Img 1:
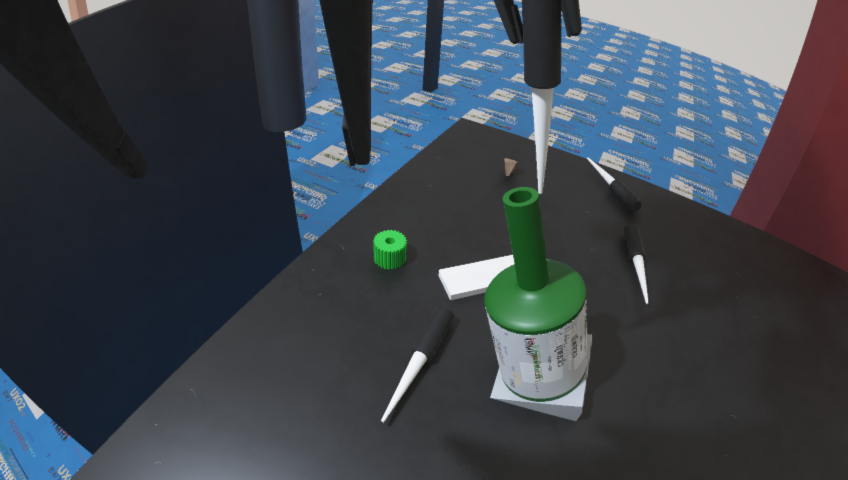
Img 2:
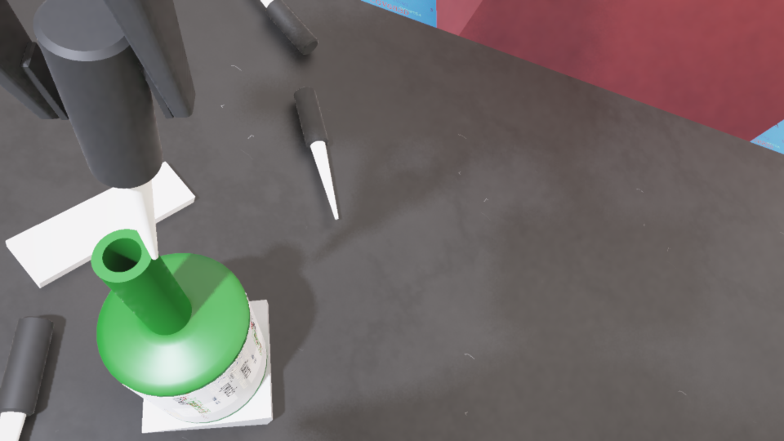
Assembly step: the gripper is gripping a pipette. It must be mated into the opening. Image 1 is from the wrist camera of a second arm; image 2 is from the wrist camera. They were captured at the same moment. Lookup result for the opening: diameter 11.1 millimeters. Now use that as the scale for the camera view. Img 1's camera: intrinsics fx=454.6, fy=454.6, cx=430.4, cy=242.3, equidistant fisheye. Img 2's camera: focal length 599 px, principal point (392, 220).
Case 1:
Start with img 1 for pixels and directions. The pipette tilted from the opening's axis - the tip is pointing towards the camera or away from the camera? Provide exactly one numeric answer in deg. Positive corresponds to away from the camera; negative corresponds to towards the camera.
4
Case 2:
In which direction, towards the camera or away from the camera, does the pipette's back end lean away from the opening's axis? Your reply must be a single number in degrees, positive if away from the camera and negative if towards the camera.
-4
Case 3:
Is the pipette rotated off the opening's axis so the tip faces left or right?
Left
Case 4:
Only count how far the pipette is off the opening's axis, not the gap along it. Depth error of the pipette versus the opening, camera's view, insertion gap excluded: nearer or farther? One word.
nearer
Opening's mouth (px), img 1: (520, 196)
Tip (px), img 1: (540, 192)
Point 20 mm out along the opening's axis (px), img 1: (514, 159)
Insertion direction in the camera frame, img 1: [0.24, 0.79, 0.57]
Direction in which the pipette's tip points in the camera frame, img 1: [0.11, 0.76, 0.64]
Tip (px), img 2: (154, 256)
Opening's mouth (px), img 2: (122, 255)
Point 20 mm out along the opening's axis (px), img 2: (97, 224)
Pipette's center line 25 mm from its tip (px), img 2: (143, 218)
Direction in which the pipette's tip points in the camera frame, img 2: [-0.23, 0.44, 0.87]
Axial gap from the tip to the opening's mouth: 0.4 cm
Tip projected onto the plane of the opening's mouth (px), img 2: (158, 261)
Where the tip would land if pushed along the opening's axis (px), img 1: (541, 199)
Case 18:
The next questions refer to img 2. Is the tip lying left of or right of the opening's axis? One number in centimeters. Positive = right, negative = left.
1.1
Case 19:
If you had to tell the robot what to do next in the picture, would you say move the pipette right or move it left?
I'd say move it left.
